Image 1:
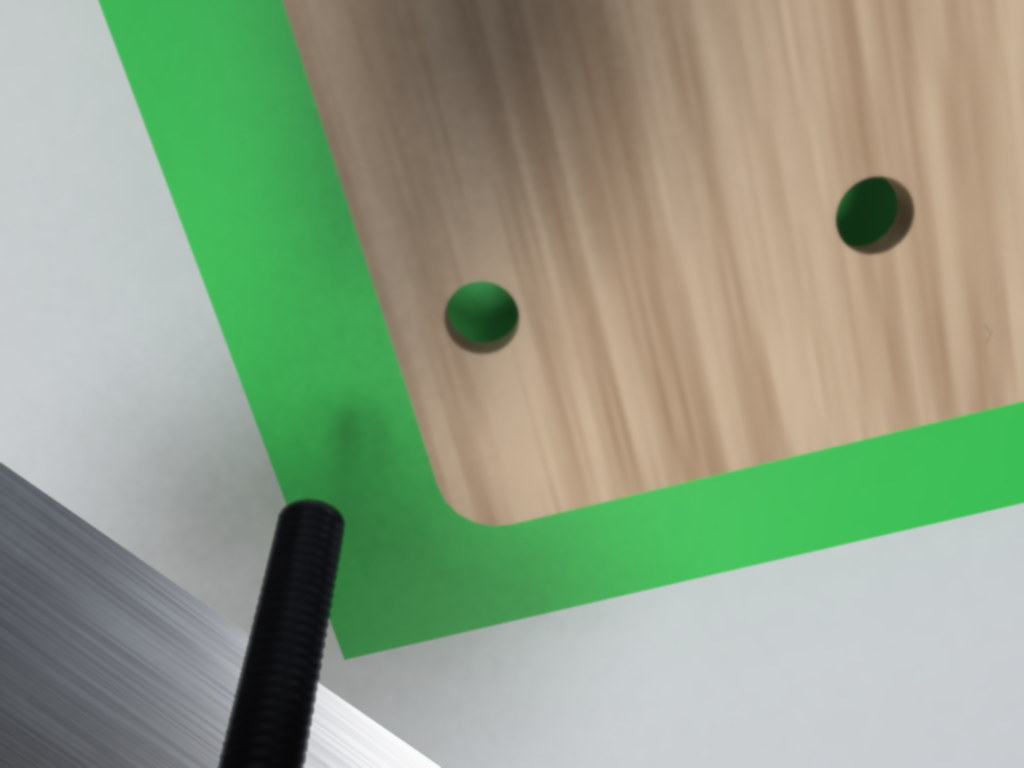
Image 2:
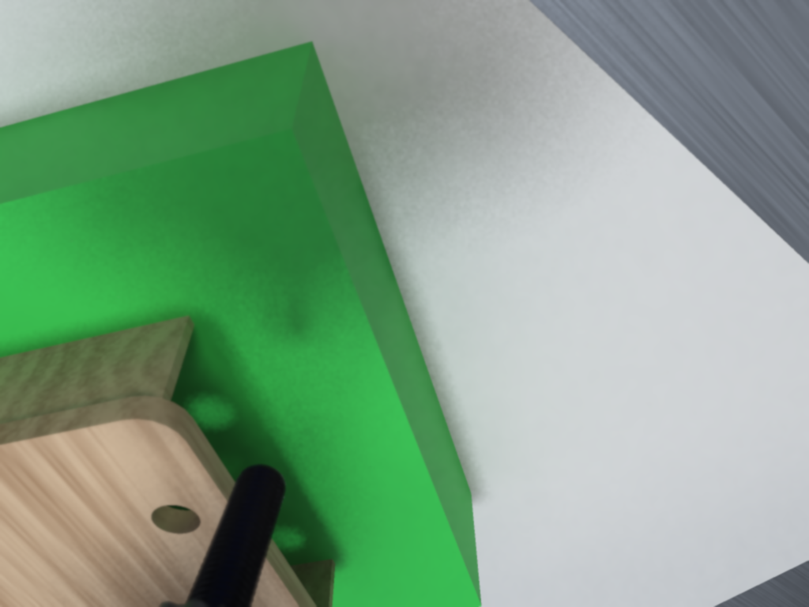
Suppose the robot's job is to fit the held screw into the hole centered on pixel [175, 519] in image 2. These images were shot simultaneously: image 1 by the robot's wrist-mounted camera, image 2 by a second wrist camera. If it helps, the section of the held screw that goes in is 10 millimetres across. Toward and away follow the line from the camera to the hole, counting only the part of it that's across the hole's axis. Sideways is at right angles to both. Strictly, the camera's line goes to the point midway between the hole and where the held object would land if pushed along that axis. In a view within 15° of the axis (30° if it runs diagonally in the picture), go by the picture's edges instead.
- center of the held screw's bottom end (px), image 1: (312, 520)
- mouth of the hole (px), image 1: (481, 318)
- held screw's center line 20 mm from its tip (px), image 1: (288, 633)
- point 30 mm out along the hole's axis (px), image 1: (471, 379)
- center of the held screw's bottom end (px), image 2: (261, 484)
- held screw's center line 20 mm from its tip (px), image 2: (239, 547)
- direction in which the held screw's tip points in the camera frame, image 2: [0.01, -0.31, 0.95]
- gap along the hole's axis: 11.7 mm
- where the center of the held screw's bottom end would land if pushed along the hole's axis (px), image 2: (269, 439)
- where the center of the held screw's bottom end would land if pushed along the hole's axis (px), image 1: (327, 488)
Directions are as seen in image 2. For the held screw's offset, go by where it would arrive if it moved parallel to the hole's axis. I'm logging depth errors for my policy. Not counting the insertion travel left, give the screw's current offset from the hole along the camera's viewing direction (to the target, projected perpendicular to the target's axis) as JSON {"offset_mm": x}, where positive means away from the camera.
{"offset_mm": -33.6}
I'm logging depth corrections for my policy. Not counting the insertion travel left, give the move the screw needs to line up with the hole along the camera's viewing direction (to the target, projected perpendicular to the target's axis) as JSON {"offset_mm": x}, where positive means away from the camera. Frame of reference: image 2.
{"offset_mm": 33.6}
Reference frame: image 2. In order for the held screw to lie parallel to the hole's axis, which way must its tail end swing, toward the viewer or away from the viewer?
away
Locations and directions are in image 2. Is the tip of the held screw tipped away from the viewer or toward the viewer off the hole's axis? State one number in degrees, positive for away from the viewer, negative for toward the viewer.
20
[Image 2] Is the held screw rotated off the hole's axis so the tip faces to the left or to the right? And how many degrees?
right, 7 deg
